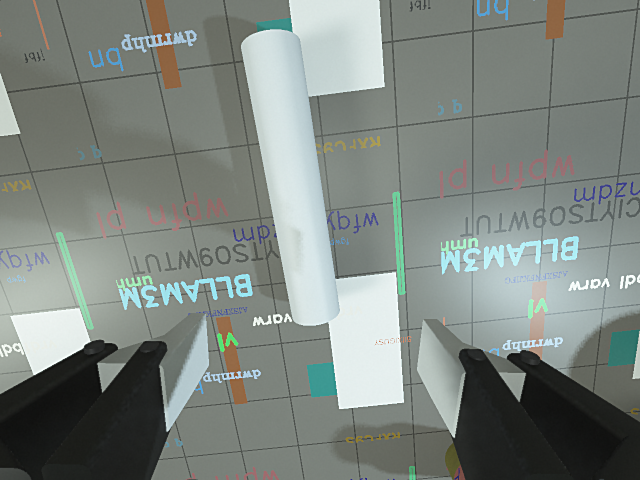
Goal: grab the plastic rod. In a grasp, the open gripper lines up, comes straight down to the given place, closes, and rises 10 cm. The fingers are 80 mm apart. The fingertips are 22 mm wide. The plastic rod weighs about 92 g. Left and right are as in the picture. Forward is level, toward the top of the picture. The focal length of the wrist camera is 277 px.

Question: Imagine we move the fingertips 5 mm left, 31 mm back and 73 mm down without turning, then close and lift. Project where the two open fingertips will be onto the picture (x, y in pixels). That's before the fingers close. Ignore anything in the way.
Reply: (247, 318) and (369, 321)

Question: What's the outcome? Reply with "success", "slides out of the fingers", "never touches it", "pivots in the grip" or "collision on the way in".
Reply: slides out of the fingers
